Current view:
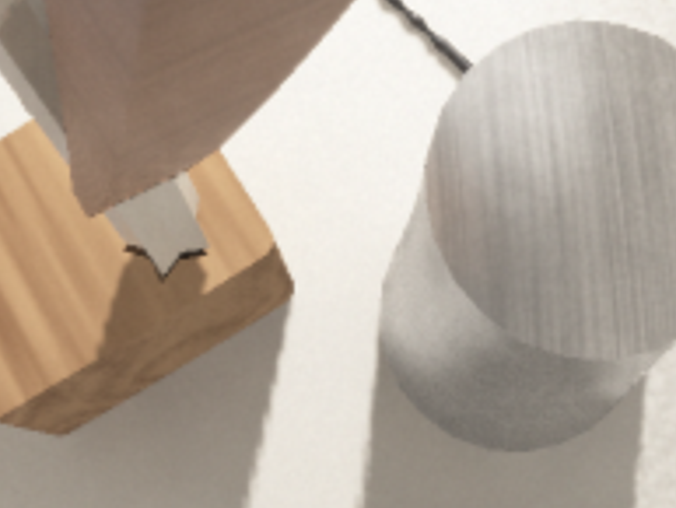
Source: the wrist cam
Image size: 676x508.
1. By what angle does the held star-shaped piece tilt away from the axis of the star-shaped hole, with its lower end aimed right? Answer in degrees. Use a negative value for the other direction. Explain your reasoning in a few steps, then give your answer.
Lower end at (169, 232)
50 mm back along its center line: (102, 123)
If it were straight, that would be at (105, 154)
The difference has a component of 3.1 px left
At about 6.52 px/mm, that's 3.1 / 6.52 = 0.5 mm
Its rear end leans asin(0.5 / 50) = 1° that way, so its lower end points right
Answer: +1

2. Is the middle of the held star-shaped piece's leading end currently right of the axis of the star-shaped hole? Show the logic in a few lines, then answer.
Lower end at (169, 232), star-shaped hole at (166, 238)
Gap along the axis ≈ 2.0 mm
Pushed straight in, it lands at (171, 235)
Its miss has a component of 5.8 px right
Scale that way ≈ 5.14 px/mm
Offset = 5.8 / 5.14 = 1.1 mm
Answer: Yes

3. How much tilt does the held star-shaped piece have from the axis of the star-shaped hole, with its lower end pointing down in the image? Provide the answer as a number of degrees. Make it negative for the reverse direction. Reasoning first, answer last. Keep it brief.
Lower end at (169, 232)
50 mm back along its center line: (102, 123)
If it were straight, that would be at (105, 154)
The difference has a component of 32.2 px up in the image
At about 6.34 px/mm, that's 32.2 / 6.34 = 5.1 mm
Its rear end leans asin(5.1 / 50) = 6° that way, so its lower end points down in the image
Answer: +6

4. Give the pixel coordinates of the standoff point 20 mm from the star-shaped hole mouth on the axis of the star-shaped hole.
(144, 212)

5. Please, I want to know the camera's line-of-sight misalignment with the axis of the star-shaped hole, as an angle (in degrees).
17°

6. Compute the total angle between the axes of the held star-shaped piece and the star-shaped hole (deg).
6°
